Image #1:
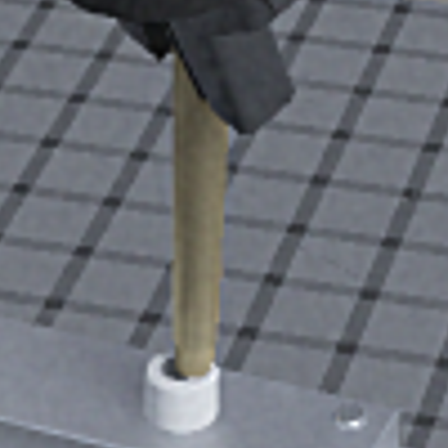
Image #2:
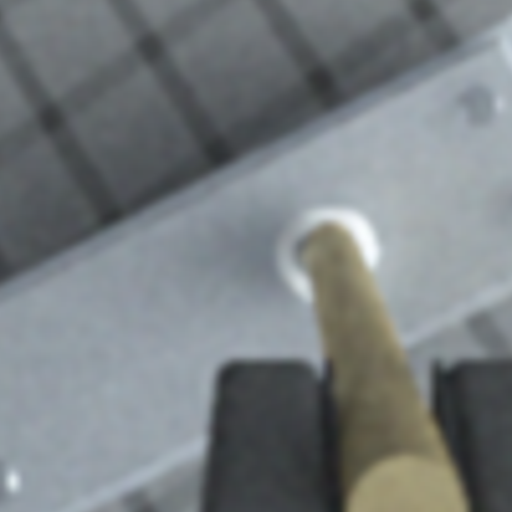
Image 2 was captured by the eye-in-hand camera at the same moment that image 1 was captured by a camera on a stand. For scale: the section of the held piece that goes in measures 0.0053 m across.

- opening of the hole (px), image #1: (181, 368)
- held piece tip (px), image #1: (194, 364)
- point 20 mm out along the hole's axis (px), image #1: (180, 244)
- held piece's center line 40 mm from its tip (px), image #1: (199, 162)
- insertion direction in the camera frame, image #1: [-0.01, 0.87, 0.50]
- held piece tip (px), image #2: (331, 244)
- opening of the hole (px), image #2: (320, 256)
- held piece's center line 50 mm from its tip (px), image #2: (370, 384)
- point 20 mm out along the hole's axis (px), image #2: (287, 269)
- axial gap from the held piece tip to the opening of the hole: 1 mm
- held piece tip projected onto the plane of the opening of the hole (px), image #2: (332, 243)
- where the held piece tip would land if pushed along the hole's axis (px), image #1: (194, 368)
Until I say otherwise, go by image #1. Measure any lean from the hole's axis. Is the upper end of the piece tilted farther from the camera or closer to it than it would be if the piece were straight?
closer
